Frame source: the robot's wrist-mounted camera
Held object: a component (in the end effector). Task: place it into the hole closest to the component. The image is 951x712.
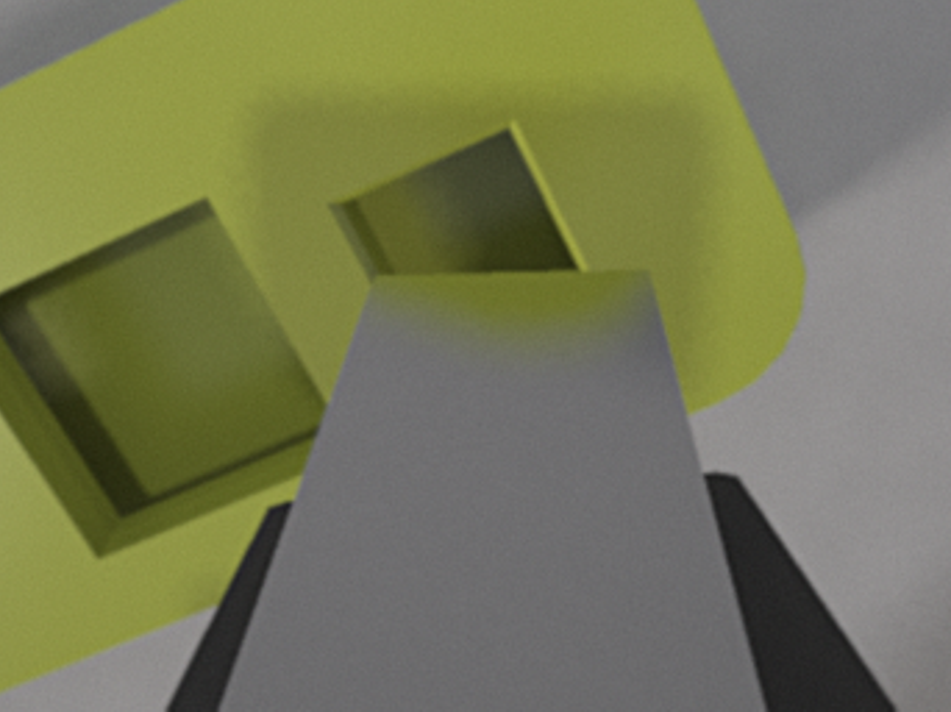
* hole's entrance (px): (464, 249)
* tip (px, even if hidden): (516, 388)
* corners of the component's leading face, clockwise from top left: (381, 278), (642, 271), (645, 493), (402, 495)
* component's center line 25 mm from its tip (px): (509, 653)
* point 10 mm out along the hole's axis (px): (462, 285)
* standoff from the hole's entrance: 38.3 mm
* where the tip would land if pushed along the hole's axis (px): (509, 214)
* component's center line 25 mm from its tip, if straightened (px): (527, 642)

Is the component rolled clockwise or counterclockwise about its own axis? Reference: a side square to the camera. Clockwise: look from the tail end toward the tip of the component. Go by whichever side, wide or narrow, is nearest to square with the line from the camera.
counterclockwise

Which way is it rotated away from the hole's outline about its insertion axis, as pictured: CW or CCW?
CW

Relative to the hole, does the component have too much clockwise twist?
Yes.

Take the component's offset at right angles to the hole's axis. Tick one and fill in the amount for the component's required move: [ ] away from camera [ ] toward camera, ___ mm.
Away from camera, 5.2 mm

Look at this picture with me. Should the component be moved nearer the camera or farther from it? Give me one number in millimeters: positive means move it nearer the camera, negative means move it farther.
-5.2 mm

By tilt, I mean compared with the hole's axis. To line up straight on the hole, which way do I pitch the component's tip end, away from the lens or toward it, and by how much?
Away from the lens, 2°

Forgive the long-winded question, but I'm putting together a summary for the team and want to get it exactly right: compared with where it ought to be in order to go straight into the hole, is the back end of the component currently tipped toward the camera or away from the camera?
Away

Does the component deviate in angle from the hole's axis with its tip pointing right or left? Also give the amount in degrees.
right, 2 degrees

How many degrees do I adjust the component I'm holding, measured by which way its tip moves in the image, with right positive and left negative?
-2°
